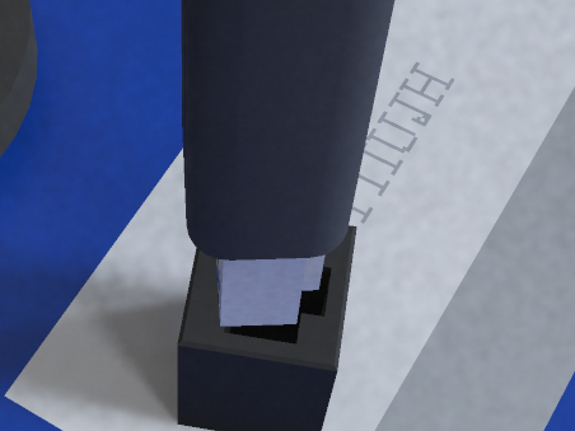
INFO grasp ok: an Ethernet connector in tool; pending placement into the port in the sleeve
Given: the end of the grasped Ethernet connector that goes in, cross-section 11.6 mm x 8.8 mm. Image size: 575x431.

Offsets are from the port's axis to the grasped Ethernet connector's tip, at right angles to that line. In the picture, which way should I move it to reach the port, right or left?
right

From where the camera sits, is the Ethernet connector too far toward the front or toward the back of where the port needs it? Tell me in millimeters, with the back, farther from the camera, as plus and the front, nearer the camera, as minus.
-3 mm

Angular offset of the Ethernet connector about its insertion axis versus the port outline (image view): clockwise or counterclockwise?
counterclockwise

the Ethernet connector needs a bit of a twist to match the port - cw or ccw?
cw

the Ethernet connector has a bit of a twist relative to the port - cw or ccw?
ccw

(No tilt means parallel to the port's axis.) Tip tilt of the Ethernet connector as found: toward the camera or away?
As found, the tip is tilted 2° toward the camera.

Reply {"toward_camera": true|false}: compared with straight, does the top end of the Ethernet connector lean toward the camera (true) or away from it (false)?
{"toward_camera": false}
